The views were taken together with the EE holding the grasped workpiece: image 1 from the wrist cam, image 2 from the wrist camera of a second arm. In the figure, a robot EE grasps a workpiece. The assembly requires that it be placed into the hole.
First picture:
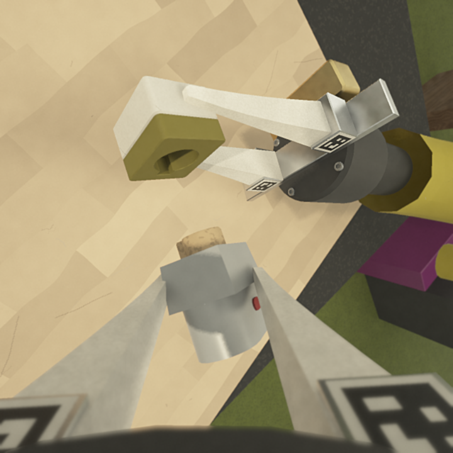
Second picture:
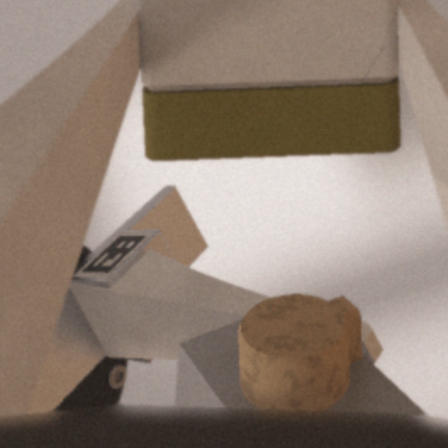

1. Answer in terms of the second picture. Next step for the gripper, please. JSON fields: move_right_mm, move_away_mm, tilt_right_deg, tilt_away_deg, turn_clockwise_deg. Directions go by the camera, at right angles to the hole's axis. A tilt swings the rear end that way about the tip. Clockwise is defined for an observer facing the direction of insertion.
{"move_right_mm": -1.6, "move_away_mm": 0.8, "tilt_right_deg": 0, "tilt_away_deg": 0, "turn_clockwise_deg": -30}
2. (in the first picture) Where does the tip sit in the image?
(200, 233)
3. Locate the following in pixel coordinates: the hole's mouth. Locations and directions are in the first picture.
(176, 161)
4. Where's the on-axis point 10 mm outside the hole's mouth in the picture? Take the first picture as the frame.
(184, 184)
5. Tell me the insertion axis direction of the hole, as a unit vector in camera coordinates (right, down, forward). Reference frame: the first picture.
[-0.33, -0.93, 0.14]
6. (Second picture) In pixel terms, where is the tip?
(293, 323)
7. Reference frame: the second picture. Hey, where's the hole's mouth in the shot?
(274, 119)
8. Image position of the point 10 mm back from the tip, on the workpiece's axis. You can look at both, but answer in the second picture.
(295, 390)
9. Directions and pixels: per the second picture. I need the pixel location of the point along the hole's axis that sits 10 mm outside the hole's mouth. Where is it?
(277, 187)
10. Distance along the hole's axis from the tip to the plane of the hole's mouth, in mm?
29.8 mm
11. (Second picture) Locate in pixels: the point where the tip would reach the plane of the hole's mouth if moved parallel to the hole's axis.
(286, 120)
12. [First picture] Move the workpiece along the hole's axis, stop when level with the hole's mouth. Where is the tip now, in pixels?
(176, 163)
